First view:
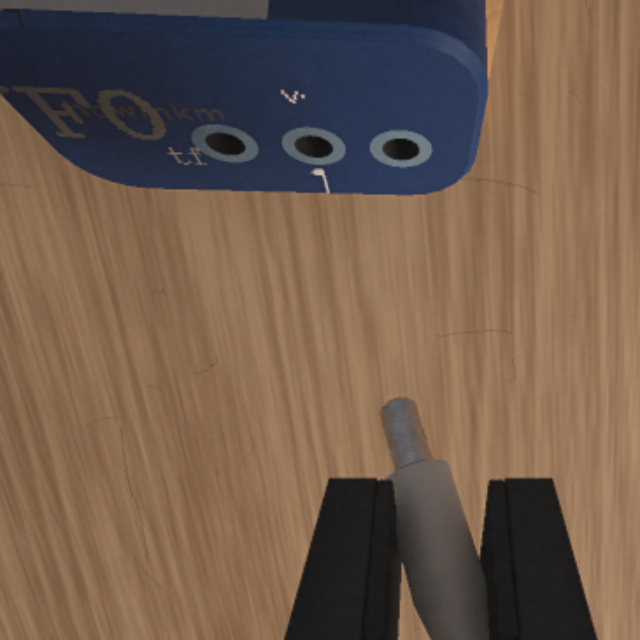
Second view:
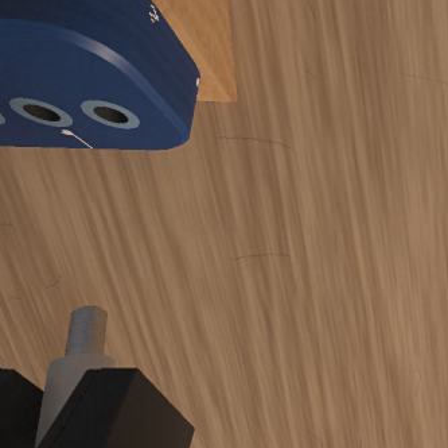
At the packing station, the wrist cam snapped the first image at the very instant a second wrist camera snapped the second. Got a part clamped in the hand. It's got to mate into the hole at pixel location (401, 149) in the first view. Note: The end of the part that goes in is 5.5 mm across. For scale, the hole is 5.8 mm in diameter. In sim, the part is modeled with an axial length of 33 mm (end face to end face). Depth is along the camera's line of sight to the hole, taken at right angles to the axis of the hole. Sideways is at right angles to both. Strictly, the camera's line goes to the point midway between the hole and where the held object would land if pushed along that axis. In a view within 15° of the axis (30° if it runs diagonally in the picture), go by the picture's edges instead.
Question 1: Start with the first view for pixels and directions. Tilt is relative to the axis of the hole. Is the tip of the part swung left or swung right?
It's swung left.

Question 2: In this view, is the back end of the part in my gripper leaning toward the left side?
No

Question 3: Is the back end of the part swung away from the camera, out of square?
No

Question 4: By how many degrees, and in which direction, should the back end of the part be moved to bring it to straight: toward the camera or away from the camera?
16°, away from the camera

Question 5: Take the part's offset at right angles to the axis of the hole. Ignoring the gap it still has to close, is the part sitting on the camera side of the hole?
No
